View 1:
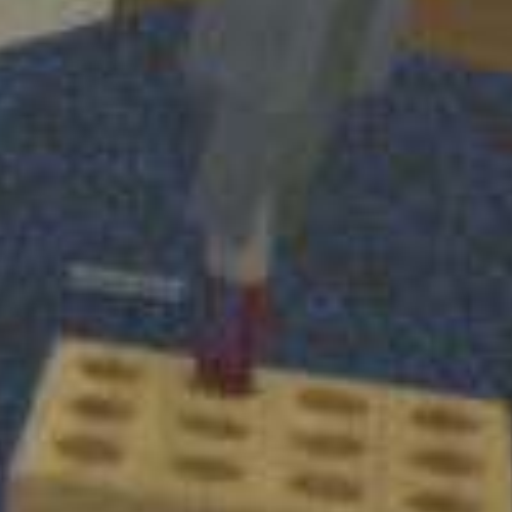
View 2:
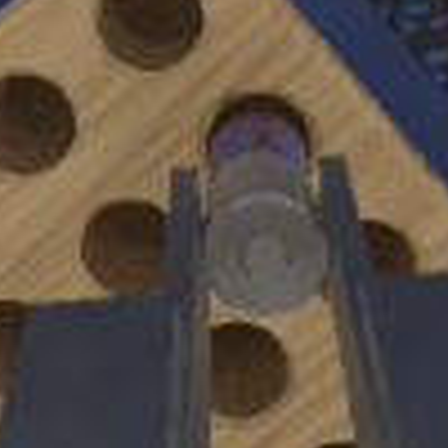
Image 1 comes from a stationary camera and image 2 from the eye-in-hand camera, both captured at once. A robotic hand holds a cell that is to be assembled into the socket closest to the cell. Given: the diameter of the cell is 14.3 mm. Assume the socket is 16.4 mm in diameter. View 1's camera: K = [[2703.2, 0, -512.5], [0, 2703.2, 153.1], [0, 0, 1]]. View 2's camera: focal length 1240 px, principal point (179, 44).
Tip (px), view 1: (223, 376)
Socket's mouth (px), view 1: (220, 384)
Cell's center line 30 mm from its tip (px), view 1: (238, 259)
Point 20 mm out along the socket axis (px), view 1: (230, 307)
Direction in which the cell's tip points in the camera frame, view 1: [-0.03, 0.96, 0.29]
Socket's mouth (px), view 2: (259, 147)
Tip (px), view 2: (256, 157)
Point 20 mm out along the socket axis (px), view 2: (262, 180)
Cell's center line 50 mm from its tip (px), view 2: (265, 257)
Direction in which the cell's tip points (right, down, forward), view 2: [0.04, -0.13, 0.99]
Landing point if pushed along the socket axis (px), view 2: (256, 153)
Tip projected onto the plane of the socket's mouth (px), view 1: (222, 385)

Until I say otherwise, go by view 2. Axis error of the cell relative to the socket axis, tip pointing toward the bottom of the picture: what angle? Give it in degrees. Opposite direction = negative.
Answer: 1

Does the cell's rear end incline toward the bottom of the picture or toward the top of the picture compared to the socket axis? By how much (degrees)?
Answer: Up, 1°
